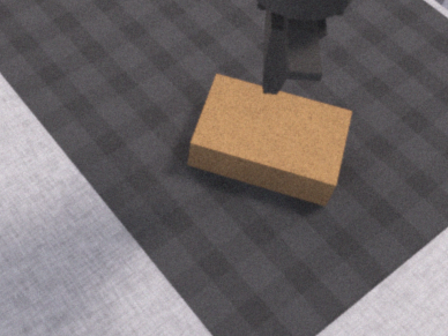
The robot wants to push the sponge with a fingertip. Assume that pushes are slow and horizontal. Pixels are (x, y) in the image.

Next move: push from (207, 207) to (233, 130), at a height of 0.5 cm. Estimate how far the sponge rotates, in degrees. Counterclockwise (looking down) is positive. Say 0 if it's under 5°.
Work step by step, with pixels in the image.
In the image, it goes mostly up.
The center of mass is at (269, 138). Projected to the push's height, it's at (267, 145).
The push's line passes left of the center of mass.
Pushing up, left of the center of mass, turns it clockwise.
Answer: -33
